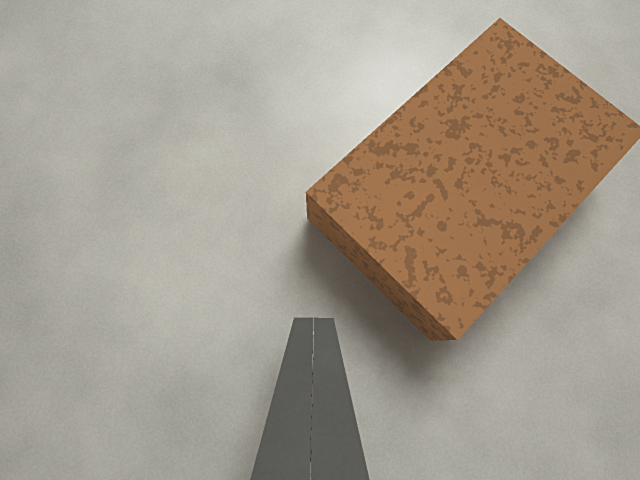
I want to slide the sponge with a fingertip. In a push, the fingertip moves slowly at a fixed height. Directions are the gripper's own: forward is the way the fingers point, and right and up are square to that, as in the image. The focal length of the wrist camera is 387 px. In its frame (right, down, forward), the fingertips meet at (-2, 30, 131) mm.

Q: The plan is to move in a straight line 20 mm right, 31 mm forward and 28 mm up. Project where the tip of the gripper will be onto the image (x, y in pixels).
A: (371, 212)

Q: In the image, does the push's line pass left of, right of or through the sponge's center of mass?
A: Left of it

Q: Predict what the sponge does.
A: It slides, and turns clockwise by about 10° (seen from above).

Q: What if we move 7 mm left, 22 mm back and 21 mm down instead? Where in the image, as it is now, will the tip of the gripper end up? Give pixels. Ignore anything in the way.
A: (288, 423)

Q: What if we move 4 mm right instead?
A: (326, 328)
